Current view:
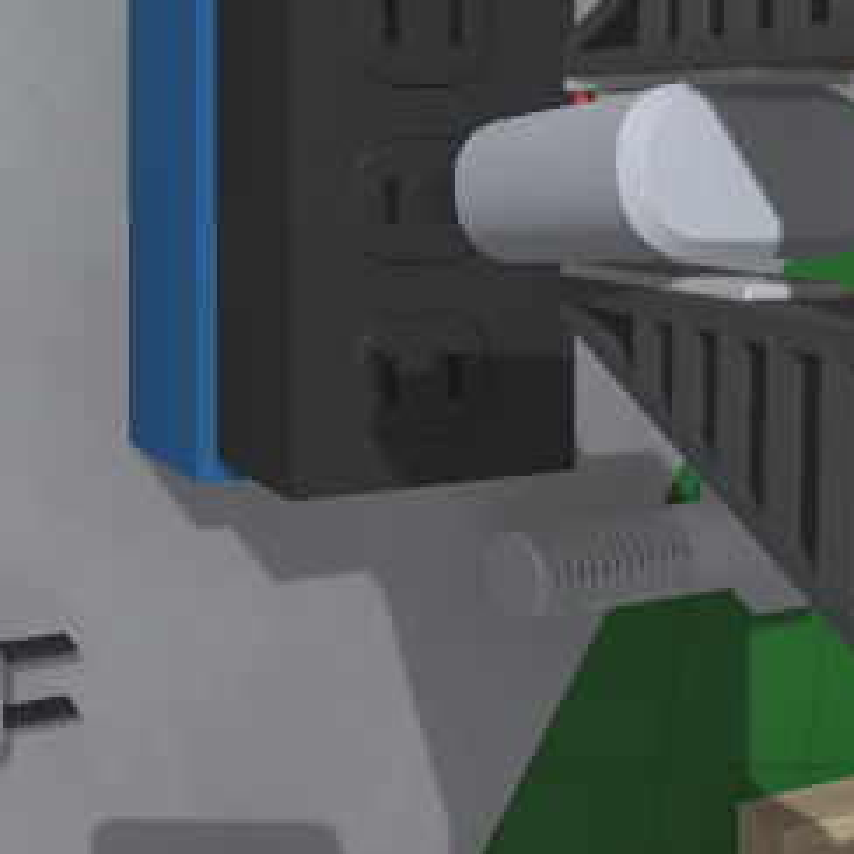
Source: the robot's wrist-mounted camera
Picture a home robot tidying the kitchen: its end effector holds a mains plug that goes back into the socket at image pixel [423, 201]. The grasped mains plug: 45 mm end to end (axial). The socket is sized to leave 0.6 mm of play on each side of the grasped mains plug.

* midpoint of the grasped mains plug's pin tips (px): (475, 200)
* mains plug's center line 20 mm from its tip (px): (580, 189)
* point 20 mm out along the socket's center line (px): (505, 207)
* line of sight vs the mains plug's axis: 32°
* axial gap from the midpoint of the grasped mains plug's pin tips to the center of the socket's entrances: 49.8 mm
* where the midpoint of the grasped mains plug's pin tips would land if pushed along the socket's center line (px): (270, 185)
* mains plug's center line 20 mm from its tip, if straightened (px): (599, 209)
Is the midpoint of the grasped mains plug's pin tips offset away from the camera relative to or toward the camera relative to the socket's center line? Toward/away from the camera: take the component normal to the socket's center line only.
toward
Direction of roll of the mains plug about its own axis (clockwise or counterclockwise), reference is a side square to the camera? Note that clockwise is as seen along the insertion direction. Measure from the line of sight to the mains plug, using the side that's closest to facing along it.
clockwise
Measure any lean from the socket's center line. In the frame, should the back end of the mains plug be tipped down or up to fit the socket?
down
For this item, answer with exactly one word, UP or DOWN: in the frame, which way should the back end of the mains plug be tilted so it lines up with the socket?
DOWN
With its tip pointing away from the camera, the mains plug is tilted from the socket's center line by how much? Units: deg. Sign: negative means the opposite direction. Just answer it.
7
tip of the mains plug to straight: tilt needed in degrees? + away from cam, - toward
-7°
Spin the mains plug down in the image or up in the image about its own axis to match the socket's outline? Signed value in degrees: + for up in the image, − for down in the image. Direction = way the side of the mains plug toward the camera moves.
-1
